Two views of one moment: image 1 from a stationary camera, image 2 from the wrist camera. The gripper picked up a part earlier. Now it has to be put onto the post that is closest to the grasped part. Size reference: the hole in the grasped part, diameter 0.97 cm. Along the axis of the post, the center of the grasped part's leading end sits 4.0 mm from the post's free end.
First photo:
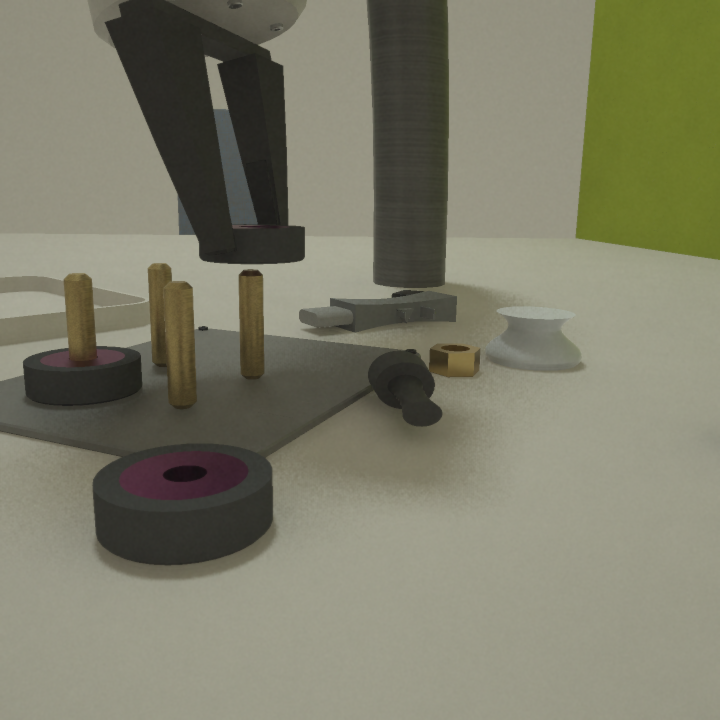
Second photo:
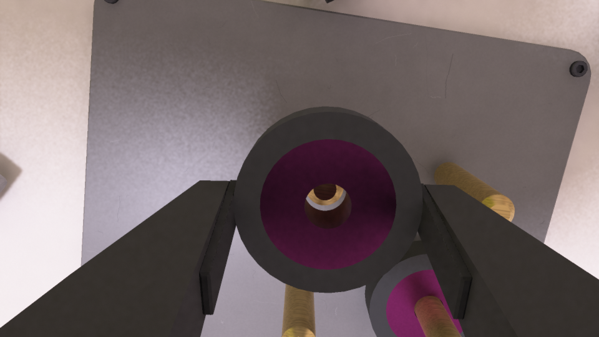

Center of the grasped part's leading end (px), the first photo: (252,259)
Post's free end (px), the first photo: (250,269)
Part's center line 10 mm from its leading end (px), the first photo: (252,232)
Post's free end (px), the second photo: (325,189)
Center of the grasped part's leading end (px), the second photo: (325,190)
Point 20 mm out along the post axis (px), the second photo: (329,216)
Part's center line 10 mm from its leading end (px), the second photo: (327,203)
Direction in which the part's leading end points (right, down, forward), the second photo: [0.00, -0.22, 0.97]
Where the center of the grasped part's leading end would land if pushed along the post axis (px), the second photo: (324,186)
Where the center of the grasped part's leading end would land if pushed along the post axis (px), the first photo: (252,270)
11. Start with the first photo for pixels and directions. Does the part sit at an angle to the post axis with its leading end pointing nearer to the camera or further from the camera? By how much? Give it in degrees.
0°
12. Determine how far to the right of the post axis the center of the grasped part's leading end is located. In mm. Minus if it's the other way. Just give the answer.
1
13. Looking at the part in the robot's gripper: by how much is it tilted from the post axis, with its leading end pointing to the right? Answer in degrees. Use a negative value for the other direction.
0
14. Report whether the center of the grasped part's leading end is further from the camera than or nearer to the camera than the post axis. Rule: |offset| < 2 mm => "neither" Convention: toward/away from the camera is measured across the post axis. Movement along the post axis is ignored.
neither
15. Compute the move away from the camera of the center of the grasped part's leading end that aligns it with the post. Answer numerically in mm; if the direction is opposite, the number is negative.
0
